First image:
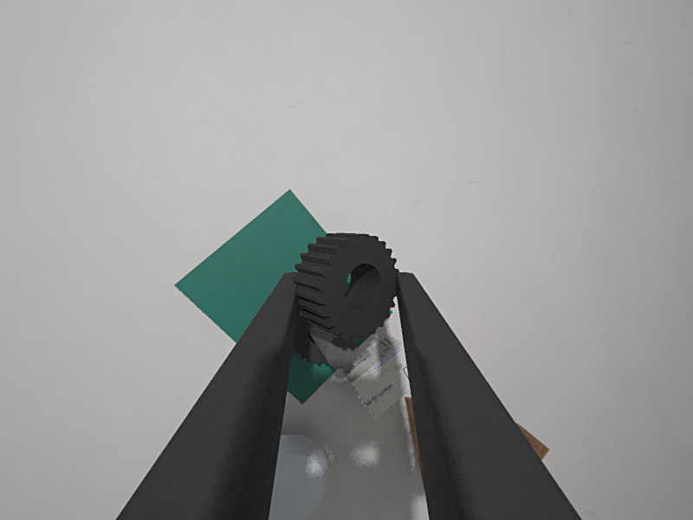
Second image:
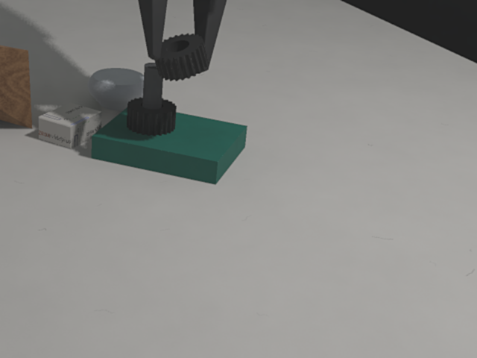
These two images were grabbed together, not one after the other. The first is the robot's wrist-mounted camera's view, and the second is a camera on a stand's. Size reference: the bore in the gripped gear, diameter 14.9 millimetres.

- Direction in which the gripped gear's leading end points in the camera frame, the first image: [-0.64, -0.08, 0.77]
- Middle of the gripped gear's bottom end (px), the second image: (183, 67)
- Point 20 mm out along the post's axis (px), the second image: (155, 36)
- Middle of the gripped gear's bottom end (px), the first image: (333, 280)

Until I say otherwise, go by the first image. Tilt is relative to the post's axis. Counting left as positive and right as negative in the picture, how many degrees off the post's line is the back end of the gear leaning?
-21°
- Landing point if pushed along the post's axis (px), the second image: (183, 79)
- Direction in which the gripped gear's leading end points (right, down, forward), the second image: [0.22, 0.79, 0.57]
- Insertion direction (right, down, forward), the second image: [-0.09, 0.90, 0.42]

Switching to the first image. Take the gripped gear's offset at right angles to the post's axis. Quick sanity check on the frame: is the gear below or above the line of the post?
Above

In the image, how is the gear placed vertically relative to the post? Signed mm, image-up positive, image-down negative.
+29 mm
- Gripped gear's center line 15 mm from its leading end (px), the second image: (177, 46)
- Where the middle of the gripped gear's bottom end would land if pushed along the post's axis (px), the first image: (328, 277)
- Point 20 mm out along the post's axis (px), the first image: (361, 375)
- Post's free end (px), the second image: (154, 65)
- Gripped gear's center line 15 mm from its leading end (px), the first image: (363, 287)
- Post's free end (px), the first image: (342, 352)

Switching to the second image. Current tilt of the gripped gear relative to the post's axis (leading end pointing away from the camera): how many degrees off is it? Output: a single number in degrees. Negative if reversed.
10

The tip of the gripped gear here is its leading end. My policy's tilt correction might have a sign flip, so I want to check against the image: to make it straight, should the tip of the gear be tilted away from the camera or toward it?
The tip should be tilted toward the camera.
